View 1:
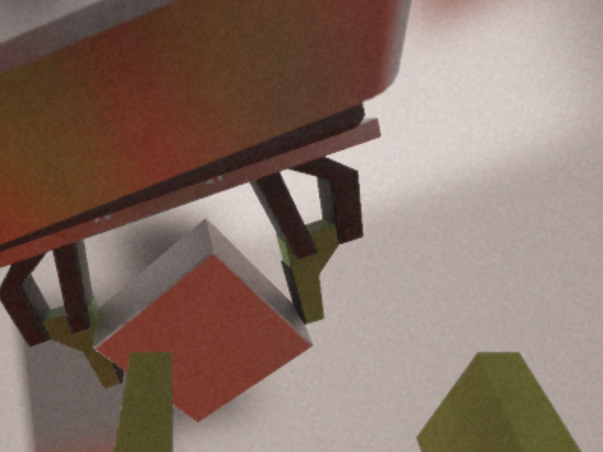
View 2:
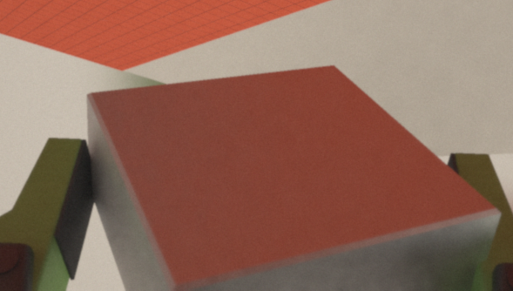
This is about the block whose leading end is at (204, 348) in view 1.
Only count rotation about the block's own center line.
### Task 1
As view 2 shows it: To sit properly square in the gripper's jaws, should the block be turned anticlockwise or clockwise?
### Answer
Clockwise
